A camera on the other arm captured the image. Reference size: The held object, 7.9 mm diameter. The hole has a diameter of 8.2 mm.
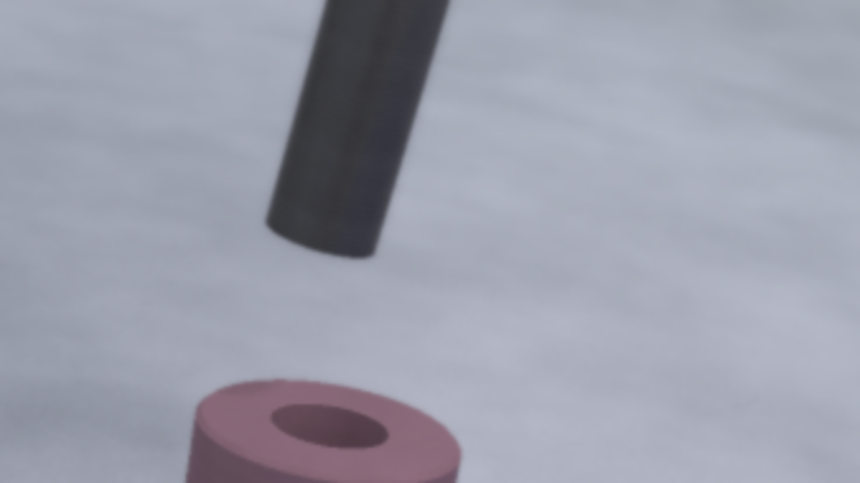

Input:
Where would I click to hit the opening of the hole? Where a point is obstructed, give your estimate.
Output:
(329, 425)
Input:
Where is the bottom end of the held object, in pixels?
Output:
(320, 236)
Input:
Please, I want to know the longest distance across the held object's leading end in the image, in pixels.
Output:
116 px
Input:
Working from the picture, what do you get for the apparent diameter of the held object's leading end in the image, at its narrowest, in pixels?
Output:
31 px
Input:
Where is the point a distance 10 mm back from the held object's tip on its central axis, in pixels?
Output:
(361, 93)
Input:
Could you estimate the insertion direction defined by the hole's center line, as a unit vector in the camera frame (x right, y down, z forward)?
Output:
[-0.16, 0.88, 0.45]
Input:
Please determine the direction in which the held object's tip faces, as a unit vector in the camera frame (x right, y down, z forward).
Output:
[-0.27, 0.86, 0.44]
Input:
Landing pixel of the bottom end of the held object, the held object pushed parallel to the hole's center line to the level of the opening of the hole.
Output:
(294, 398)
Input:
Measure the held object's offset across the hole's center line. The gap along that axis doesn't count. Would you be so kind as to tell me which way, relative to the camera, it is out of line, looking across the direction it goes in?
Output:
Away from the camera
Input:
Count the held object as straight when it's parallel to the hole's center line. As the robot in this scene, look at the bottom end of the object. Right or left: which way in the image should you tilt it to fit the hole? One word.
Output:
right
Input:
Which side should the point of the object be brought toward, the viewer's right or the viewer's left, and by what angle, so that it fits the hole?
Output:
The viewer's right, 7°
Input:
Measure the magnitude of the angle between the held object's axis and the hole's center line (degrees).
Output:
7°
